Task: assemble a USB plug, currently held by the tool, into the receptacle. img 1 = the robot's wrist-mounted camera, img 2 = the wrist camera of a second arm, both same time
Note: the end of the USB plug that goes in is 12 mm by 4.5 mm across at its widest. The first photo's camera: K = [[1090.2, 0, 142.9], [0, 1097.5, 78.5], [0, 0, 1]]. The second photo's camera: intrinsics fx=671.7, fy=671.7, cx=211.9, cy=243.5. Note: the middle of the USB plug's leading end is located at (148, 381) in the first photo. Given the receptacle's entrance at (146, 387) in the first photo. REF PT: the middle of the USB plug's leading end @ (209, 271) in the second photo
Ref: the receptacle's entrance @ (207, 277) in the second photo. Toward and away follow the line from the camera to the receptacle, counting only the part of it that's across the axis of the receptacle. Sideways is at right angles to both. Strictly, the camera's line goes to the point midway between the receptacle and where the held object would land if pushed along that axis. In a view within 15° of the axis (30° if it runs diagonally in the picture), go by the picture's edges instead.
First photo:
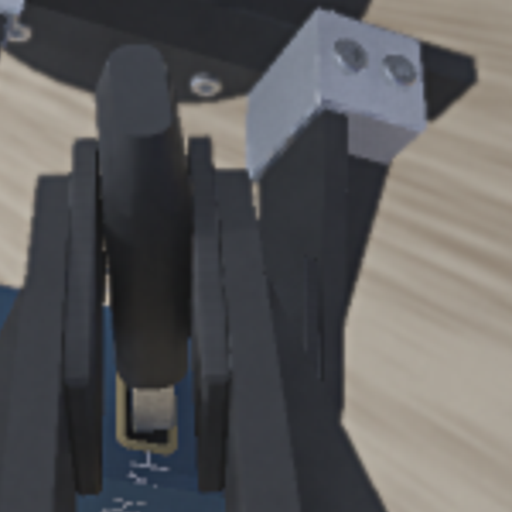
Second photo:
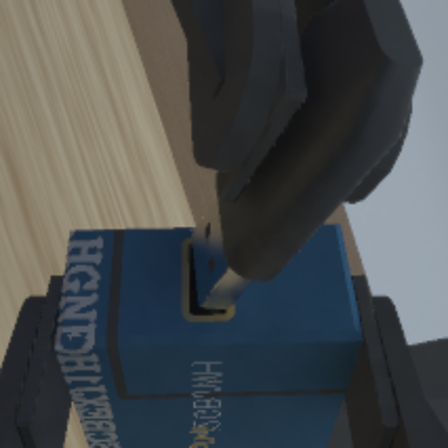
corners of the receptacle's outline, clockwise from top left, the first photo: (125, 333), (167, 341), (169, 446), (124, 438)
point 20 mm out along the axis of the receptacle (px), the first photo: (217, 295)
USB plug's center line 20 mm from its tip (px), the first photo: (145, 268)
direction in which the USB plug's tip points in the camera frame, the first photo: [0.02, 0.73, 0.68]
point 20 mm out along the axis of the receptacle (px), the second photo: (206, 177)
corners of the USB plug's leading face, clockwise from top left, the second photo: (190, 233), (219, 237), (228, 310), (198, 307)
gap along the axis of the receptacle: 1 mm
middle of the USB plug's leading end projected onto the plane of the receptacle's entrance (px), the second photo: (209, 277)
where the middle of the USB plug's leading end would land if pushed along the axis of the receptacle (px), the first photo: (143, 387)

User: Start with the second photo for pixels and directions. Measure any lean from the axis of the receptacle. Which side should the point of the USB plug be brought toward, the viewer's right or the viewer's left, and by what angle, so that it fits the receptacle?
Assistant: The viewer's right, 22°

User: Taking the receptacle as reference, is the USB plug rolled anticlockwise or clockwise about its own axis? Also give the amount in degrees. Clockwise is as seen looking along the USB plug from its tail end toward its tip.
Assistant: 5 degrees anticlockwise

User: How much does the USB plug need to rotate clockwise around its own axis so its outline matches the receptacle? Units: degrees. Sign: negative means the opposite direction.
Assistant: 5

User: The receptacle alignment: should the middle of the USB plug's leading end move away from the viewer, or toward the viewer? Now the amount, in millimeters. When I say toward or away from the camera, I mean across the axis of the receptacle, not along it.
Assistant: 0 mm

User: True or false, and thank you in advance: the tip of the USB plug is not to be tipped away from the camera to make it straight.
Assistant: True

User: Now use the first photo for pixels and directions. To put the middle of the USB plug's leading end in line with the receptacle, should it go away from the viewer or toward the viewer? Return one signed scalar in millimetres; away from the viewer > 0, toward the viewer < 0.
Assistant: 0
